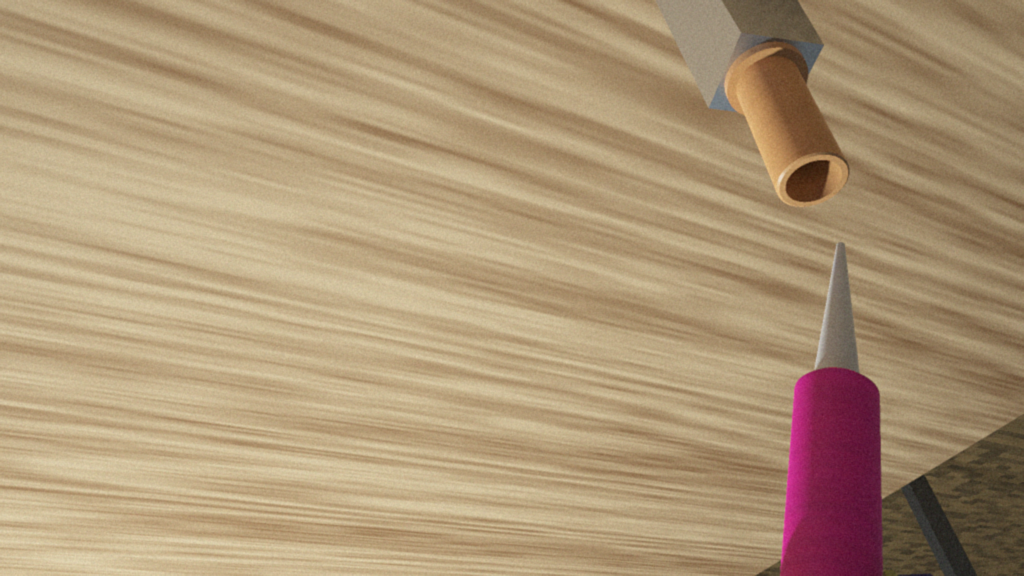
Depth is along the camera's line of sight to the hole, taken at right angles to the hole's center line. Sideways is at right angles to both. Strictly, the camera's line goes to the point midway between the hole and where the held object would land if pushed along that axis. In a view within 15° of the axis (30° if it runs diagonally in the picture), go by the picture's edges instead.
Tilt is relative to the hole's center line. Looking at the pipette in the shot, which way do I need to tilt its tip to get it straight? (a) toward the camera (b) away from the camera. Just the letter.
a

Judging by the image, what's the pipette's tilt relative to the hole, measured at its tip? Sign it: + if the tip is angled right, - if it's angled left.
16°
